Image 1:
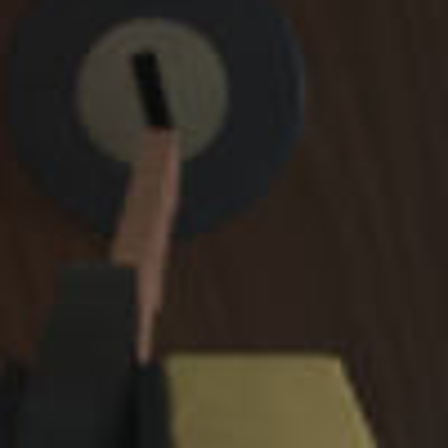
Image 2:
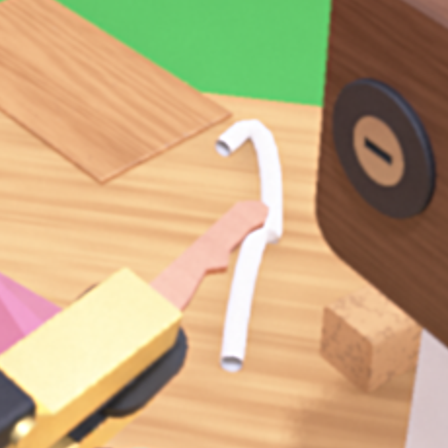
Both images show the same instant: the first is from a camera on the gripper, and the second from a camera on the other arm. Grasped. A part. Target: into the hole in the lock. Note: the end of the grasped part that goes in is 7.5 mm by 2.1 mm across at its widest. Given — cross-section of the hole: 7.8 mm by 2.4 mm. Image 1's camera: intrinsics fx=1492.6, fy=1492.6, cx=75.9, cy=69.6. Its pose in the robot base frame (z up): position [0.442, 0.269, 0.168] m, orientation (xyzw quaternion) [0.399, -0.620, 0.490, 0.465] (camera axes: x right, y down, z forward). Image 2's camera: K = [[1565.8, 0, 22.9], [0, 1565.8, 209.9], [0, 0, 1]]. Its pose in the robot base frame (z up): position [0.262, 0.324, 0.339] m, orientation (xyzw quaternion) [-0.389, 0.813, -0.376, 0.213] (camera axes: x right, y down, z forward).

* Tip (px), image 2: [265, 207]
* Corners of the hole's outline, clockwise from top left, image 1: [128, 55], [154, 48], [175, 132], [149, 138]
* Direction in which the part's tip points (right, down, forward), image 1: [0.15, -0.36, 0.92]
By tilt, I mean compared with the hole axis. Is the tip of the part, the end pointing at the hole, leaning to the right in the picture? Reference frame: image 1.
Yes
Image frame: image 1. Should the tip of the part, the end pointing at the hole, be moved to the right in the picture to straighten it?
No
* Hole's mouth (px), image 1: [152, 93]
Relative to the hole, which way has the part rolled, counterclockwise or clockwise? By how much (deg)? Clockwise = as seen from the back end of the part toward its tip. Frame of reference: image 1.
Clockwise, 15 degrees
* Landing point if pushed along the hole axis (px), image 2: [386, 153]
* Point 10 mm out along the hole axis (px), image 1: [149, 106]
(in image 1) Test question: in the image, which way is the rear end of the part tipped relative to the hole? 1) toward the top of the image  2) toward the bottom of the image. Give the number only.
2
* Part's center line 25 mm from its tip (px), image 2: [174, 292]
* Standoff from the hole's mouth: 28 mm
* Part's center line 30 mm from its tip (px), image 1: [113, 395]
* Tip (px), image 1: [164, 161]
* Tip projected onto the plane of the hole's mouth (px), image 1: [167, 115]
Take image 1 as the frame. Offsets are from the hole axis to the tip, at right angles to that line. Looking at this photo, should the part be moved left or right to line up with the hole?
It should be moved left.
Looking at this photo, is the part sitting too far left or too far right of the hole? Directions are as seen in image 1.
It's sitting too far right.
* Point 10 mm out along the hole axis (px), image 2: [336, 169]
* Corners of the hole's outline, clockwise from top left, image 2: [364, 135], [393, 156], [391, 166], [363, 146]
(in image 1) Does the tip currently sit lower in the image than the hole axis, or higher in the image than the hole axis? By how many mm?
Lower, 2 mm
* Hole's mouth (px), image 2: [378, 151]
